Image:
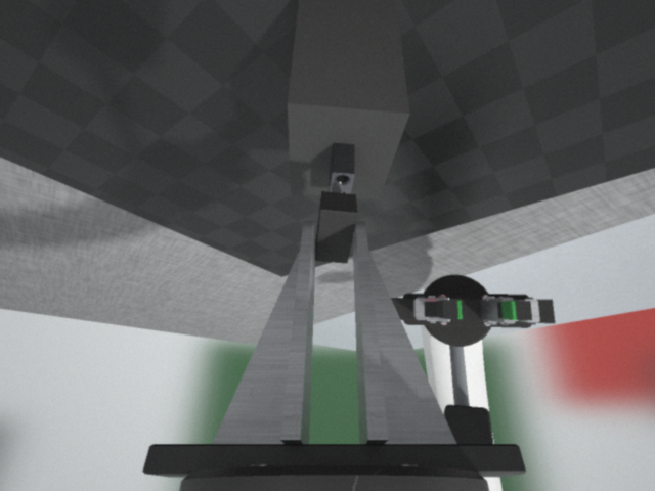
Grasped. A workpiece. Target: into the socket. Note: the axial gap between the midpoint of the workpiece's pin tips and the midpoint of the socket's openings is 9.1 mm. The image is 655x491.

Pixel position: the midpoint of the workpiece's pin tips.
(334, 198)

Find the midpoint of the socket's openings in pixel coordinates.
(340, 188)

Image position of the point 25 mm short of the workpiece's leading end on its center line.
(334, 235)

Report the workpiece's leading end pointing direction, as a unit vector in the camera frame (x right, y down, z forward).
[-0.01, -0.65, 0.76]

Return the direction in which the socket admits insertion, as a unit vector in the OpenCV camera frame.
[0.02, -0.89, 0.46]

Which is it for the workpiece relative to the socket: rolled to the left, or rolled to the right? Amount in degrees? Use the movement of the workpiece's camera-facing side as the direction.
Right, 2 deg

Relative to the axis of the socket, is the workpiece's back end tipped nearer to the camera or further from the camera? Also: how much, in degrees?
Nearer, 22 deg

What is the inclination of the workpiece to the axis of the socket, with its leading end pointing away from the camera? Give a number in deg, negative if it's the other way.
22

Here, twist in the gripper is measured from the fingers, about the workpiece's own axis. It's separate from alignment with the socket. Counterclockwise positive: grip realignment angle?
+7°

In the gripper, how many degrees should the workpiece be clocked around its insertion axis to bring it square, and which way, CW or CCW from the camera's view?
7° CCW

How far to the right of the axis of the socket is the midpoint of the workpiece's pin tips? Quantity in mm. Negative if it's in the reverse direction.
-2.8

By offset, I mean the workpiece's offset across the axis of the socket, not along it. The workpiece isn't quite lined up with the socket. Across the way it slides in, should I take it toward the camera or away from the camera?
away

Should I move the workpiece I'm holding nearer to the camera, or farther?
I should move it farther.
